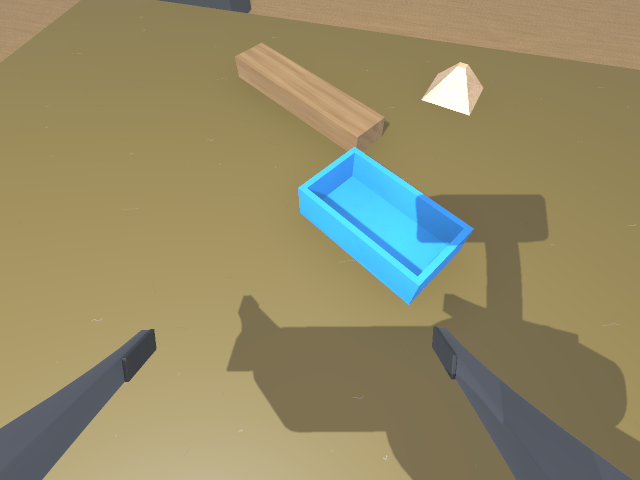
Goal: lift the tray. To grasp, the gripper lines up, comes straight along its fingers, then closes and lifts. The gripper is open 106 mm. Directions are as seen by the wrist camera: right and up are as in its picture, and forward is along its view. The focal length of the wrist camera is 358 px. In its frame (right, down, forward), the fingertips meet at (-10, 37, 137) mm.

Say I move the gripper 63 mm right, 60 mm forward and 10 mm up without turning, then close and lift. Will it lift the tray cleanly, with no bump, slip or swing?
No.

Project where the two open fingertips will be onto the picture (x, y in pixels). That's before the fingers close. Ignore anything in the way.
(320, 291) and (513, 290)

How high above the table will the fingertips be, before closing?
18 mm

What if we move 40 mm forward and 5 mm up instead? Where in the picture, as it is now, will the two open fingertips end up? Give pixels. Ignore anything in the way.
(193, 306) and (406, 304)

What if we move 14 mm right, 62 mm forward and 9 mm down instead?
(231, 324) and (422, 322)

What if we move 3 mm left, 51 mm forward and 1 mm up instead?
(194, 310) and (395, 308)

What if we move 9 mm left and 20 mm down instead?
(131, 391) and (408, 389)

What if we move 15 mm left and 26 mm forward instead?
(147, 323) and (380, 321)

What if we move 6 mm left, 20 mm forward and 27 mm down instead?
(163, 386) and (404, 384)

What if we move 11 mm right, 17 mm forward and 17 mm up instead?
(200, 287) and (446, 285)
